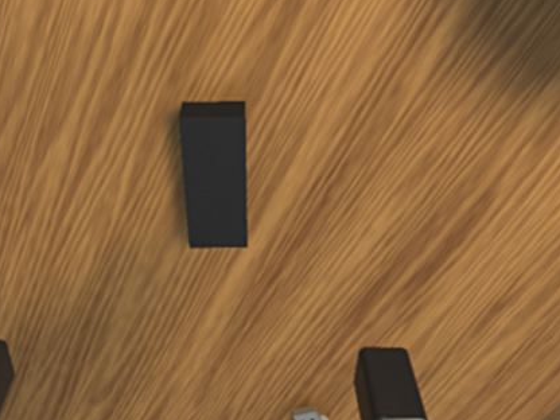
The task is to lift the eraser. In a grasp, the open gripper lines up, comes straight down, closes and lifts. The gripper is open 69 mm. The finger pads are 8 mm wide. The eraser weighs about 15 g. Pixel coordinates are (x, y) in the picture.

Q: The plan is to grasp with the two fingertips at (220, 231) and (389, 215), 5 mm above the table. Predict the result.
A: A finger hits the eraser on the way in.
